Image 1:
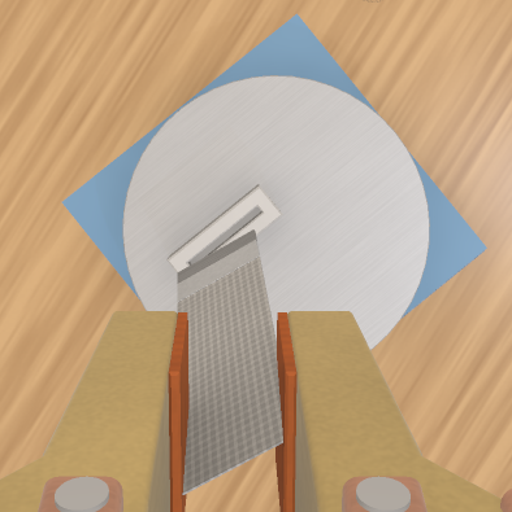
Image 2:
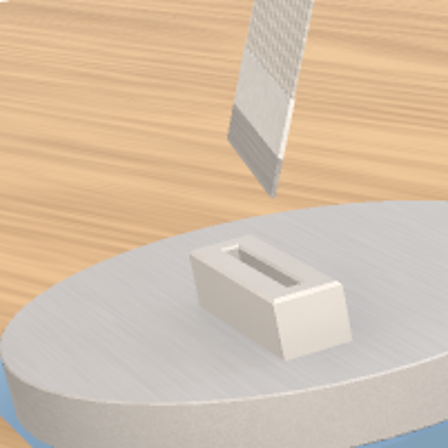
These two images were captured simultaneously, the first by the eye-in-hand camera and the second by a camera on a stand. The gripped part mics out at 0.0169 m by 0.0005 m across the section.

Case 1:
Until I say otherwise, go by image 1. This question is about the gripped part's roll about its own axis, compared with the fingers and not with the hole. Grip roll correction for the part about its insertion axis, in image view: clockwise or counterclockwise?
clockwise
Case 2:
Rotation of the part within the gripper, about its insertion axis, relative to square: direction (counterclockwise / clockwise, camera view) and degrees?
counterclockwise, 31°
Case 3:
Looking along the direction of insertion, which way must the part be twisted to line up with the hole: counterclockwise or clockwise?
counterclockwise
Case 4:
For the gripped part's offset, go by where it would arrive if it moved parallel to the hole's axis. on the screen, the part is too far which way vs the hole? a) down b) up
a
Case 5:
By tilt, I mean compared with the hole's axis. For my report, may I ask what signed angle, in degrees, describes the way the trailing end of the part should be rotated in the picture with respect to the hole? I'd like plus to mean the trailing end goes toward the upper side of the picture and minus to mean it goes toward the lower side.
+22°
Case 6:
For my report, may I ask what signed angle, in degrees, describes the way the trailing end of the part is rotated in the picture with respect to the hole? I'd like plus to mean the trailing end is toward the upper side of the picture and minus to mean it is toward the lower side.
-22°
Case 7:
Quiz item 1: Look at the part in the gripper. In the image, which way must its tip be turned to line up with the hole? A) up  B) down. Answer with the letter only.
B
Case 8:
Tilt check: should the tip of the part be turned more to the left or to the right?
right
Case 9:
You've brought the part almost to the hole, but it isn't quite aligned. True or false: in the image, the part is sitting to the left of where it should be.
True
